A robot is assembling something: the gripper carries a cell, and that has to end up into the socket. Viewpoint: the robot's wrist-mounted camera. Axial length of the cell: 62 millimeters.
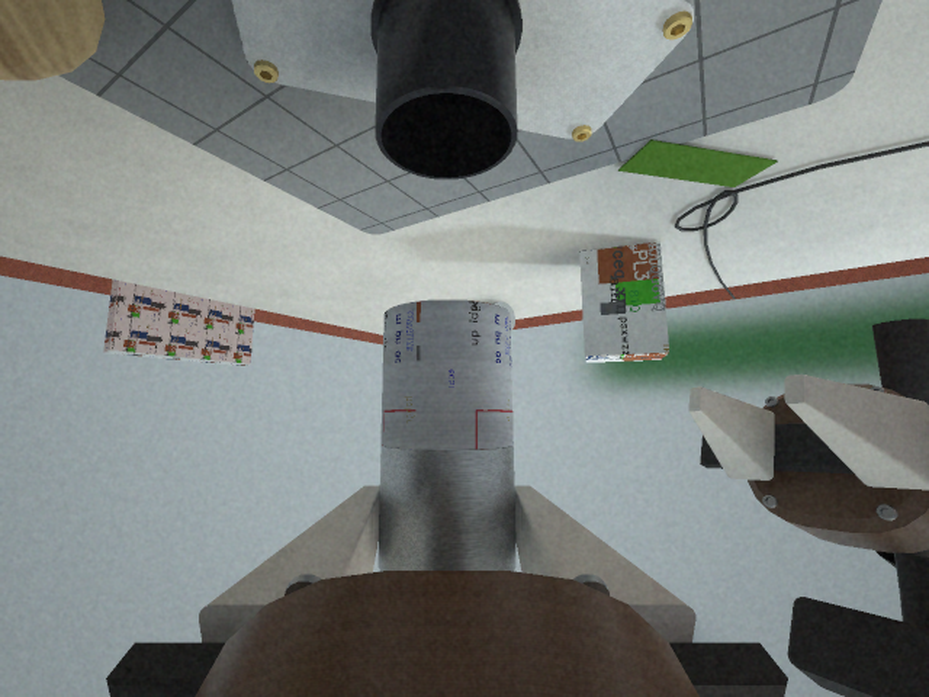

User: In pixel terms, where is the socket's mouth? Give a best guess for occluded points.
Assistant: [446, 141]

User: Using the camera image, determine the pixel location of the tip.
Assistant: [447, 315]

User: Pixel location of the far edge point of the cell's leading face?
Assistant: [447, 328]

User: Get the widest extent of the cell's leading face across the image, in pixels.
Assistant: 126 px

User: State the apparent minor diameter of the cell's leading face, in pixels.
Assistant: 30 px

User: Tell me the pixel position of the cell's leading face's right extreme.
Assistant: [509, 315]

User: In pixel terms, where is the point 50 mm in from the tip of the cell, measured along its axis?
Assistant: [447, 514]

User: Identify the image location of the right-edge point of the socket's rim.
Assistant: [510, 141]

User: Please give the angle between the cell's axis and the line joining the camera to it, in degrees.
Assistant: 77 deg

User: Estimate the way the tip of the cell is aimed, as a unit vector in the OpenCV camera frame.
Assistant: [0.00, -0.99, 0.16]

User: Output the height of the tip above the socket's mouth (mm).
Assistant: 44.9 mm

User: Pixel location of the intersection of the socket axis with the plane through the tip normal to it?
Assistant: [446, 308]

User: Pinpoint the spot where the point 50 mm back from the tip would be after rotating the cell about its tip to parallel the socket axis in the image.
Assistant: [447, 514]

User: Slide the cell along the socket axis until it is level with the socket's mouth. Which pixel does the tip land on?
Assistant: [447, 158]

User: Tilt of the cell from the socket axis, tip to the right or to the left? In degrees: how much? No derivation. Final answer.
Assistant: 0 deg

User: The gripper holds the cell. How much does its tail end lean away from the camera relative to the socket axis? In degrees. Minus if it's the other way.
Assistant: 0

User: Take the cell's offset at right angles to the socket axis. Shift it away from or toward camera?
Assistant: Toward

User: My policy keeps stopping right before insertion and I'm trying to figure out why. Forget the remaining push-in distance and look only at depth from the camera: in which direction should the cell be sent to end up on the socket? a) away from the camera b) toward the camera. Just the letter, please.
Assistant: b
